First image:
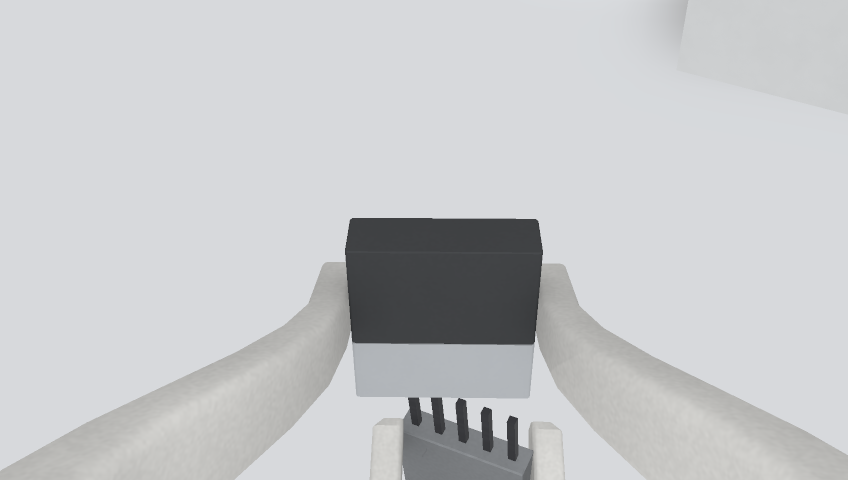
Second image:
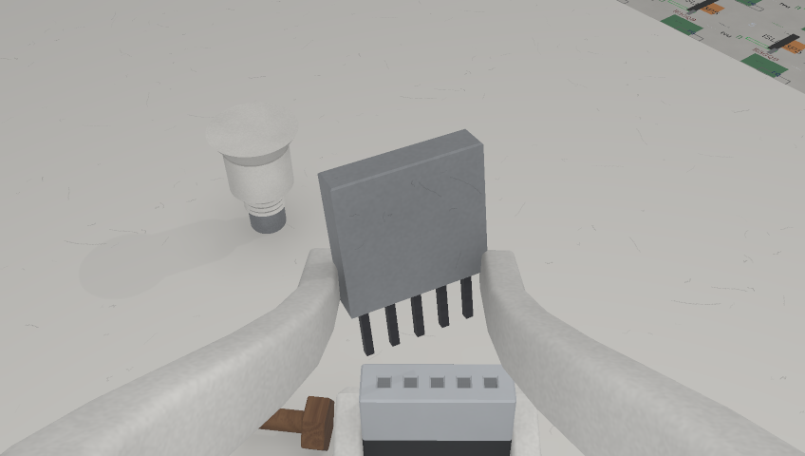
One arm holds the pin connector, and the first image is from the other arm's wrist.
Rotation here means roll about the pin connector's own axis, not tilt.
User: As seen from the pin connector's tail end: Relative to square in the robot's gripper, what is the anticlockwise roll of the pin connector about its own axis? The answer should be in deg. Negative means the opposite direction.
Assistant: +25
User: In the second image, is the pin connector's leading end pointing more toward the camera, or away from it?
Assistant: away
